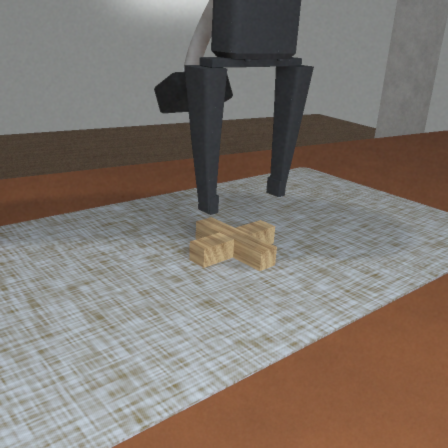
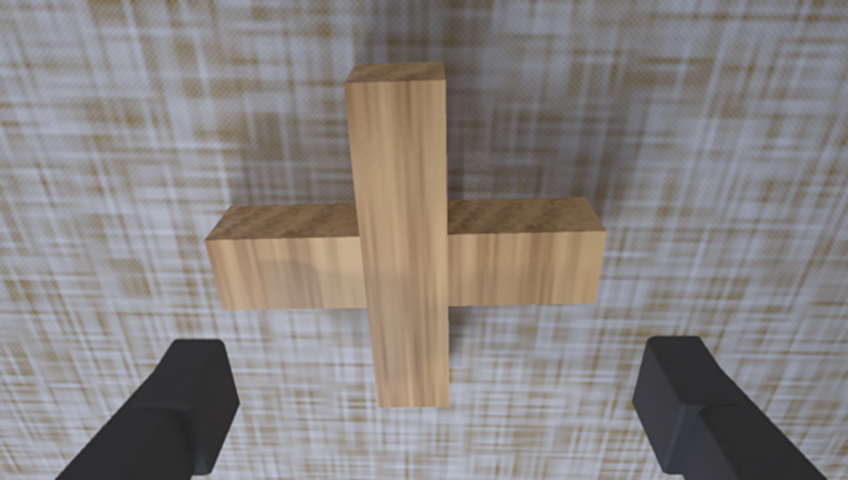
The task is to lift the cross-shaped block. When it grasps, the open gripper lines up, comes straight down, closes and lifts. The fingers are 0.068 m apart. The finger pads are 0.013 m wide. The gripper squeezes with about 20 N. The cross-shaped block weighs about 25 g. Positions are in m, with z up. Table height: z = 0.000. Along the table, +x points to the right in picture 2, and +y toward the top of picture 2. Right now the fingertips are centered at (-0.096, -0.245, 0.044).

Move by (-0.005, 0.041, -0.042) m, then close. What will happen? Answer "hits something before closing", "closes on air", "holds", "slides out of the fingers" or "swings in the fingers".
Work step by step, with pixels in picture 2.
Open fingertips: (240, 69) and (582, 64)
Their height above the table: 0.002 m
Way in: clear.
The fingers overlap it by 0.014 m from their tips.
Width at the pads: 0.017 m
Once gripped, the pads press on it head-on.
Weight: about 25 g
Center of mass: (406, 252), 0.038 m horizontally from the middle of where it's gripped
The pads can hold that.
Answer: holds
